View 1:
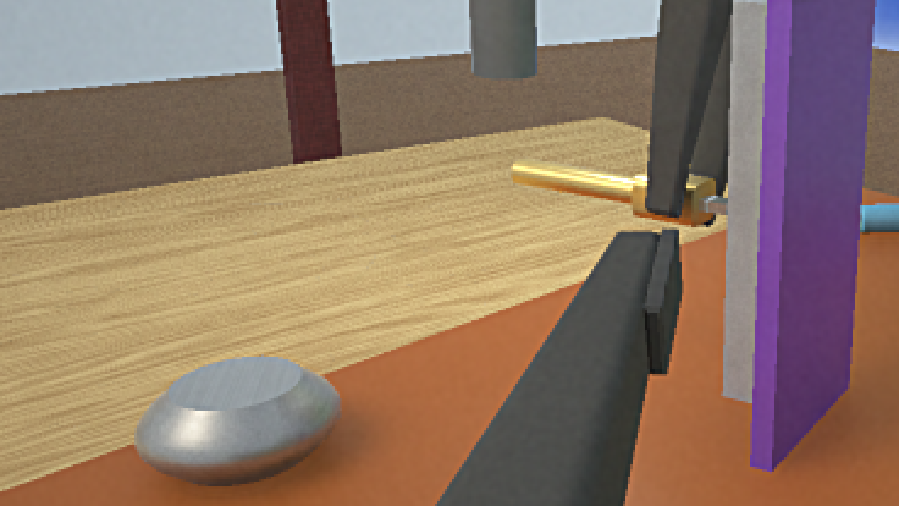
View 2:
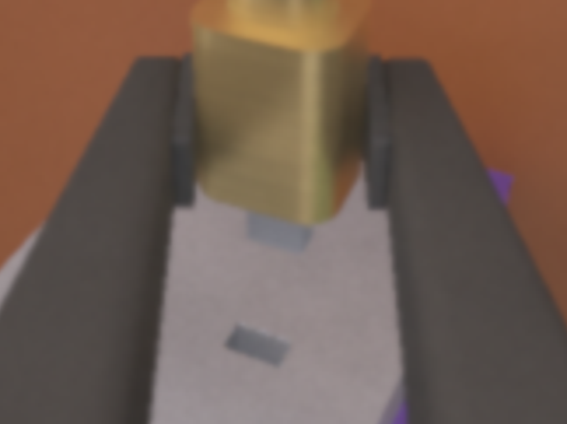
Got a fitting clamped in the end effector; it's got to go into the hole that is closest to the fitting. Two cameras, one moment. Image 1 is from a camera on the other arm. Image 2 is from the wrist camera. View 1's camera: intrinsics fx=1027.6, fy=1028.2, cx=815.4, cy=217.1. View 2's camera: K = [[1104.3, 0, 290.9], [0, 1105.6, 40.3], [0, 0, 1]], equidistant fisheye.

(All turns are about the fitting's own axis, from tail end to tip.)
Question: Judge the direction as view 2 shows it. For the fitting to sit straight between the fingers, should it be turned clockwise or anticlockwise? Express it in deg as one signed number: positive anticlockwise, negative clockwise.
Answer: 22
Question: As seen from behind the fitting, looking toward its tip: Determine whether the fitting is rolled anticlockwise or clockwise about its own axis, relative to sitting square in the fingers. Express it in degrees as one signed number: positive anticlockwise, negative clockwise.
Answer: -22
